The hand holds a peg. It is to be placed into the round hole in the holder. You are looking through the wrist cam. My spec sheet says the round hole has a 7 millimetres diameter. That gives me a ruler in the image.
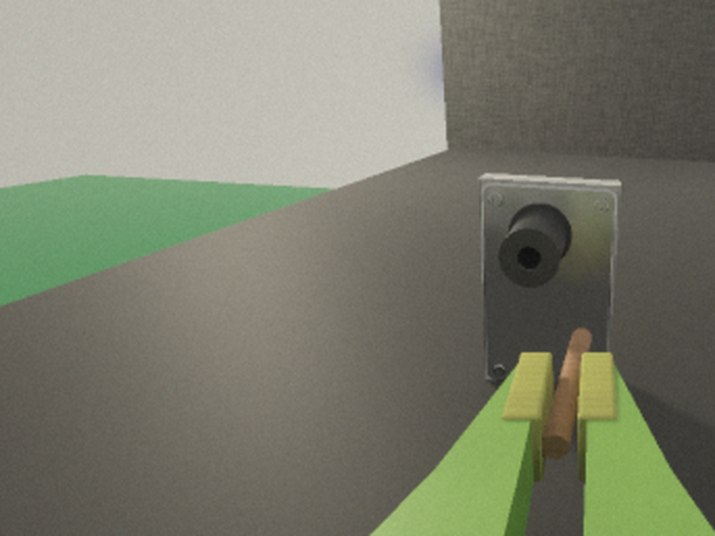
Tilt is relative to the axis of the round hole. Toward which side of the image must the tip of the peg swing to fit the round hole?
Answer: Left
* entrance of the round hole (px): (529,258)
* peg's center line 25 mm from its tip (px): (572,376)
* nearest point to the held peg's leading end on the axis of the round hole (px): (524,268)
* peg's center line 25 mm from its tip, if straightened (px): (577,378)

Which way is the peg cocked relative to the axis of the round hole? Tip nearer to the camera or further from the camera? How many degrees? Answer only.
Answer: further, 1 deg
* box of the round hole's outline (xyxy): [517, 247, 540, 269]
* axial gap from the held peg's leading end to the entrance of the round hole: 9 mm
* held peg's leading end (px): (581,337)
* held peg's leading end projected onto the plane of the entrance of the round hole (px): (582,324)

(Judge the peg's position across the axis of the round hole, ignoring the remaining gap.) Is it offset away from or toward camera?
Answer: Away

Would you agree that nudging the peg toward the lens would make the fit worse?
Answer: No
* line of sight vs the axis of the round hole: 19 deg
